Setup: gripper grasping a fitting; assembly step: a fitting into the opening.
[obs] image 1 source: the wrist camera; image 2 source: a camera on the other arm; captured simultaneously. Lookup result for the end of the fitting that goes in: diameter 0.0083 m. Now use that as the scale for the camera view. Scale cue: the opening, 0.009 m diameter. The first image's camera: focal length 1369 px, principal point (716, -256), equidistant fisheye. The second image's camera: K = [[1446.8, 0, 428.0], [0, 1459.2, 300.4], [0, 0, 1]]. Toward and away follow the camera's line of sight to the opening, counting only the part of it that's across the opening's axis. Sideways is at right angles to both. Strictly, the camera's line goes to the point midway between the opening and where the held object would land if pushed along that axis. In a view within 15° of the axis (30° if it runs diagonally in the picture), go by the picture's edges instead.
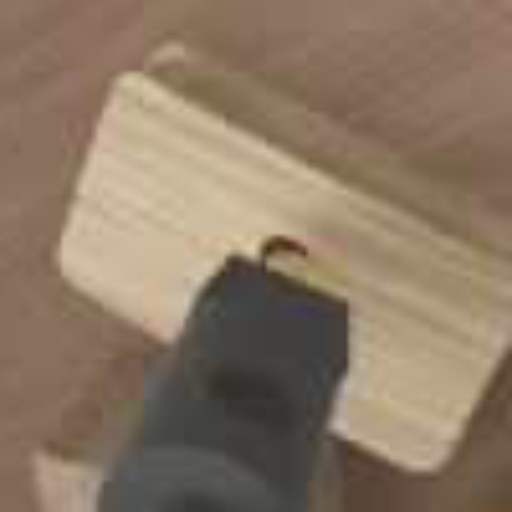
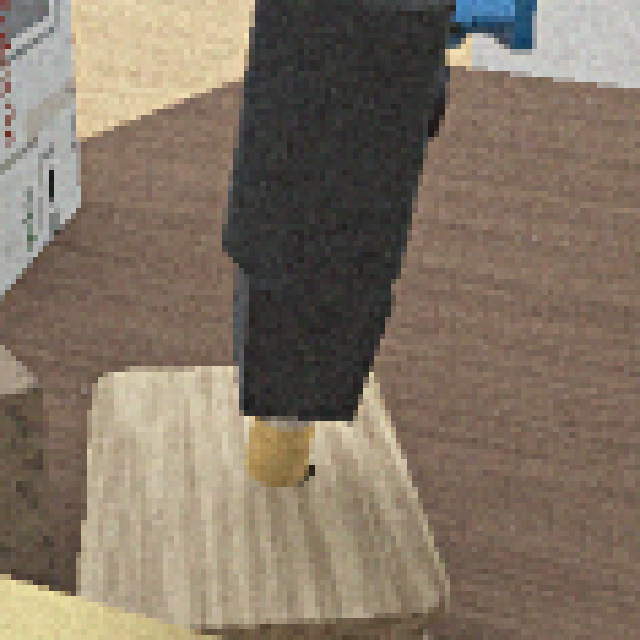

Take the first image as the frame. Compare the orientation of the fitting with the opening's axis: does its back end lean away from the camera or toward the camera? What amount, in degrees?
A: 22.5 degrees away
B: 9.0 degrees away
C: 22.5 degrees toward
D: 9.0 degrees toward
D

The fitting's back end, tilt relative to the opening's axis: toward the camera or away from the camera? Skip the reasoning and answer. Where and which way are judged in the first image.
toward

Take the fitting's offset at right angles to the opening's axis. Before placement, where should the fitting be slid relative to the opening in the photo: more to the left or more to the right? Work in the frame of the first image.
It should be slid more to the left.

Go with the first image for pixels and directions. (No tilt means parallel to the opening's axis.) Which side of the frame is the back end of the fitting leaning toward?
Right

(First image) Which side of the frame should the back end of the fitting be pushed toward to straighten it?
Left
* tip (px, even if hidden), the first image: (290, 276)
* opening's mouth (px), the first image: (285, 263)
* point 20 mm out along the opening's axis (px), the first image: (237, 326)
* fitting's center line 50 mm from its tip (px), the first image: (226, 449)
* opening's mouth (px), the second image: (282, 470)
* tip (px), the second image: (275, 468)
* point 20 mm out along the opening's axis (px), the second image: (282, 331)
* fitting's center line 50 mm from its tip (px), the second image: (335, 119)
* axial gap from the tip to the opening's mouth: 1.1 mm
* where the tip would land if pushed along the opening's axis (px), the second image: (275, 476)
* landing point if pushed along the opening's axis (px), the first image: (293, 273)
